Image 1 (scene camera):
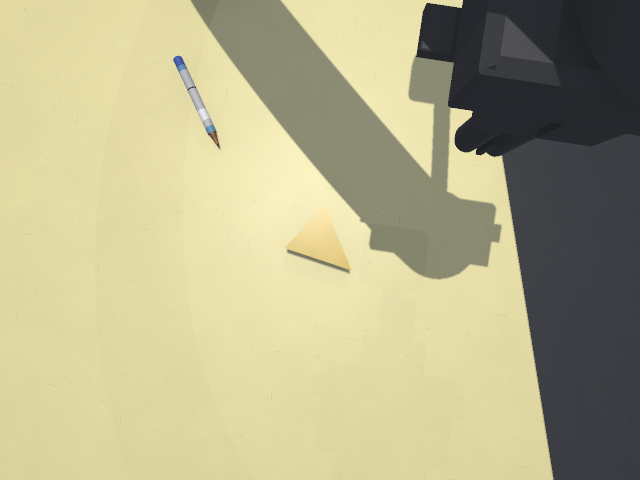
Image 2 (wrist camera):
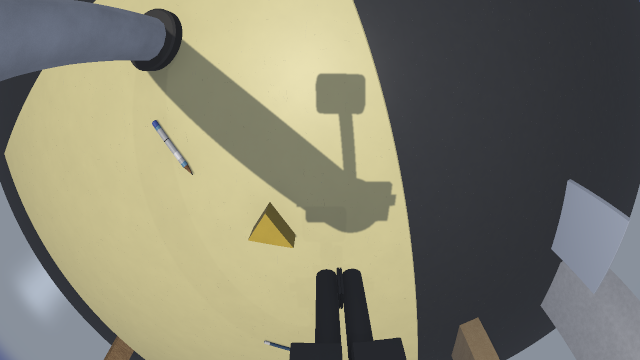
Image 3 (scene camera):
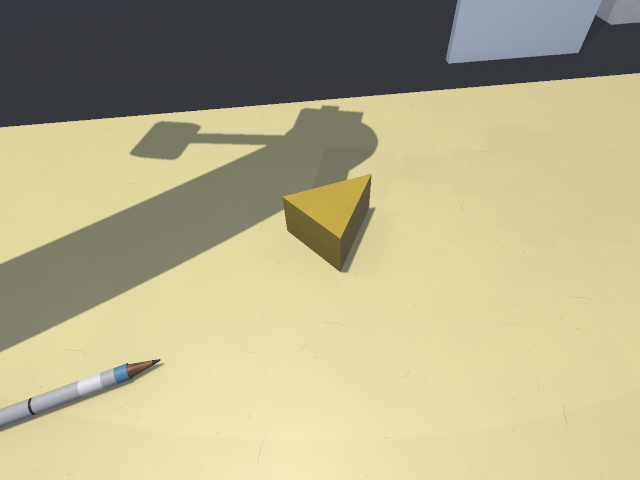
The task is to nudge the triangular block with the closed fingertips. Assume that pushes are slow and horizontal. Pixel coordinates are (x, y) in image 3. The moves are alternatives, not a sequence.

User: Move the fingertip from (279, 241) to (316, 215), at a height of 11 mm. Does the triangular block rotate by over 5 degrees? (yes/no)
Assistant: yes

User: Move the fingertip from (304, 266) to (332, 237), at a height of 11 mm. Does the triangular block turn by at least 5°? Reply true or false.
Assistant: true

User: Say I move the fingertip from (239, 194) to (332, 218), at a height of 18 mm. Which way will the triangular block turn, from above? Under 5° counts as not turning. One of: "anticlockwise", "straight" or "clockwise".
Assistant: anticlockwise

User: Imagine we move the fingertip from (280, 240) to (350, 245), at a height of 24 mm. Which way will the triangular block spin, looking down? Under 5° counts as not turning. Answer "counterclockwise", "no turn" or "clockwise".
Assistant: counterclockwise

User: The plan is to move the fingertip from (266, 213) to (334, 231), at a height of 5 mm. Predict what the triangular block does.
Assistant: It slides, and turns counterclockwise by about 25° (seen from above).

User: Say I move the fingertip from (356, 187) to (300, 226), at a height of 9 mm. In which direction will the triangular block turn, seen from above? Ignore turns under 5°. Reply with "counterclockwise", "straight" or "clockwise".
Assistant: counterclockwise
